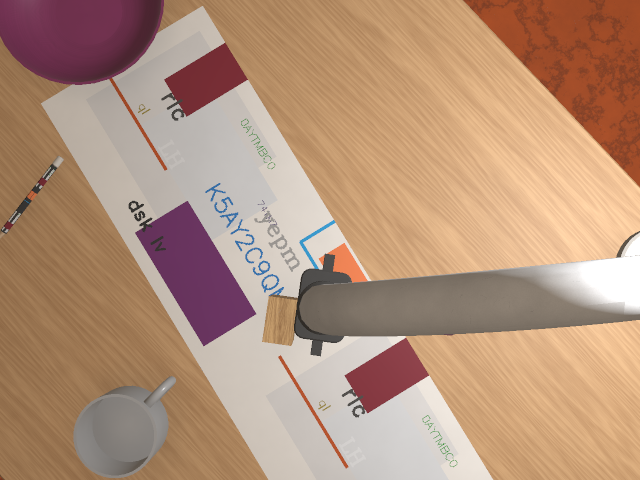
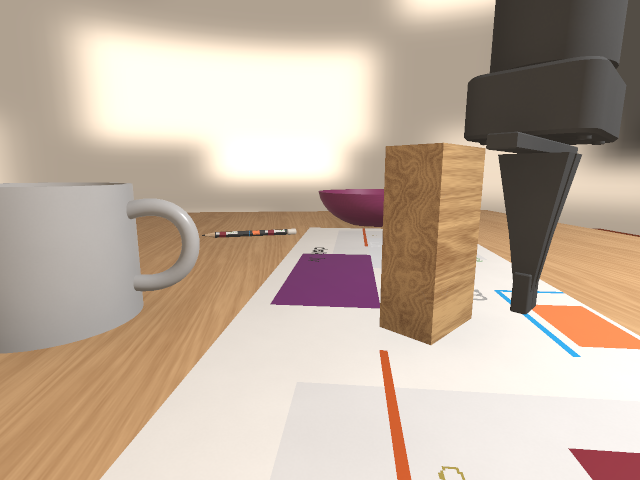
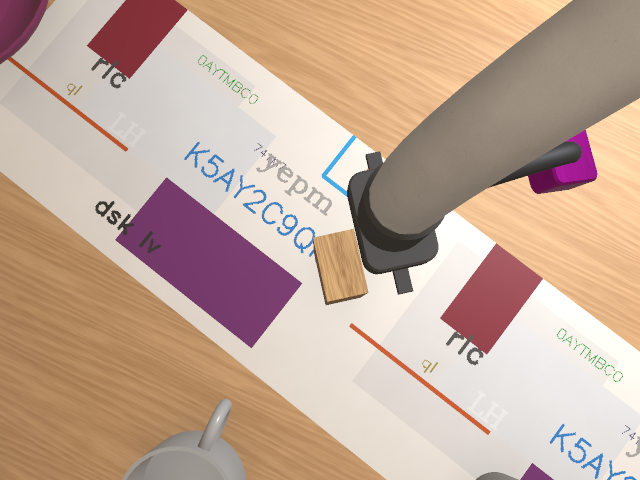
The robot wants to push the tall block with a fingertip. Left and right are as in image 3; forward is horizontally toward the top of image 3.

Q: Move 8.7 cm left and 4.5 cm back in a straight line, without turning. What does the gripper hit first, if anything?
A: The tall block
